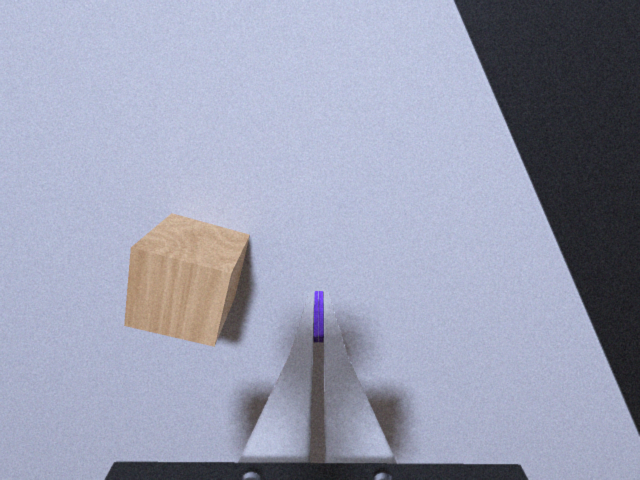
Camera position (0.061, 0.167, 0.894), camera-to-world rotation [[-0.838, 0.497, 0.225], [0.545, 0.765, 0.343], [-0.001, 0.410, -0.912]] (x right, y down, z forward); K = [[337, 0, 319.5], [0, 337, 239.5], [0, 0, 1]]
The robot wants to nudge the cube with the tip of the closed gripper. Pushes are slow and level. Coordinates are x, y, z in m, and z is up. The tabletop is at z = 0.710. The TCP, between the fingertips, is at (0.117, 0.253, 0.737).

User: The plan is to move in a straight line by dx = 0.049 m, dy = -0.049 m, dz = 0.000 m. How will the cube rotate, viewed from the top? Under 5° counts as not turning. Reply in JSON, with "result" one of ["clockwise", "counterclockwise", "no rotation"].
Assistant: {"result": "counterclockwise"}

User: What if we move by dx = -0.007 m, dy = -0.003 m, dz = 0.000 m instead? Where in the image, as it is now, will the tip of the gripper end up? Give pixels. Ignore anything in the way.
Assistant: (325, 283)
